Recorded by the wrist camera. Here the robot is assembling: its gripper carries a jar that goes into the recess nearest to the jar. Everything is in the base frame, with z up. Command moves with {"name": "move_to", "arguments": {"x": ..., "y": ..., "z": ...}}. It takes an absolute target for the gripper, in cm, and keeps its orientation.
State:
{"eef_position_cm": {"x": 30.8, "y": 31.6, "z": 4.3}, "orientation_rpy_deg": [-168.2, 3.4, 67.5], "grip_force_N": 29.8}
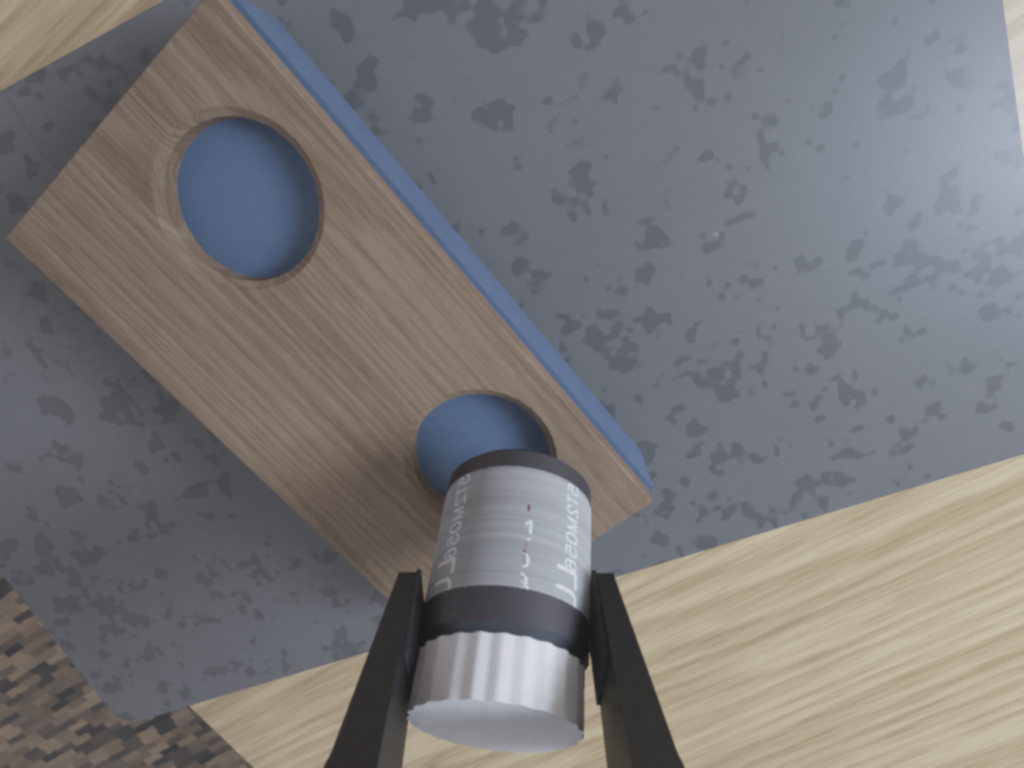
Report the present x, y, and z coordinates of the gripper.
{"x": 30.8, "y": 31.6, "z": 4.3}
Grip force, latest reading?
29.8 N
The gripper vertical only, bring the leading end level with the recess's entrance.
{"name": "move_to", "arguments": {"x": 30.8, "y": 31.6, "z": 2.9}}
